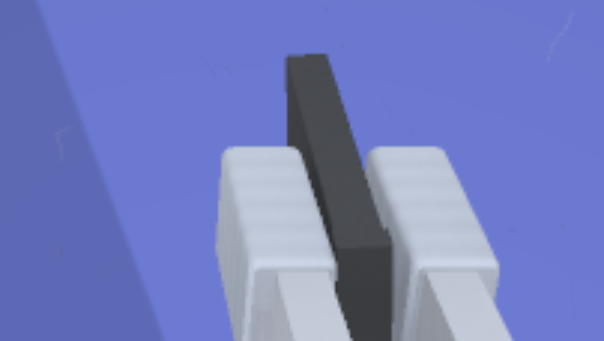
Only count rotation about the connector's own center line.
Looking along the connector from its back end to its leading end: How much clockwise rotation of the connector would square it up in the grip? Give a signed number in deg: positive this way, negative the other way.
+6.1
